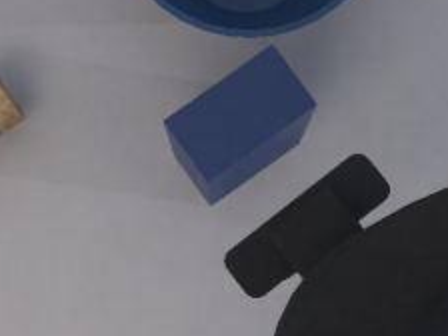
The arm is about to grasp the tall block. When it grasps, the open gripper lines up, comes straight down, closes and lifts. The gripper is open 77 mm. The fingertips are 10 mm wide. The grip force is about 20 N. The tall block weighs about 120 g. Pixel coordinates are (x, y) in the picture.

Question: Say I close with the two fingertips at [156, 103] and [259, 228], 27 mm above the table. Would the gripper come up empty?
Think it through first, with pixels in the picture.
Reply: Way in: clear.
The fingers overlap it by 48 mm from their tips.
Width at the pads: 31 mm
Once gripped, the pads press on it head-on.
Weight: about 120 g
Center of mass: [238, 133], 19 mm horizontally from the middle of where it's gripped
The pads can hold that.
Answer: No
